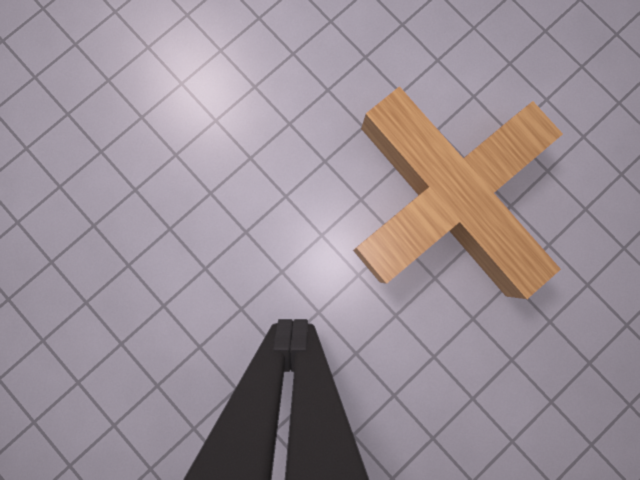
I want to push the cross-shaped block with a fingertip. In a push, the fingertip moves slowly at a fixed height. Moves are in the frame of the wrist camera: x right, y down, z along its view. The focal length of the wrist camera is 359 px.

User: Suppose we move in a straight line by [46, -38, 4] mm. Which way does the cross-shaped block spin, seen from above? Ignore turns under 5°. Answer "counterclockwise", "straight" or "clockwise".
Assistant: straight

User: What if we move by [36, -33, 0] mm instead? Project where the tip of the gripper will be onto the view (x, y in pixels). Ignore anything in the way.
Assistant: [377, 252]
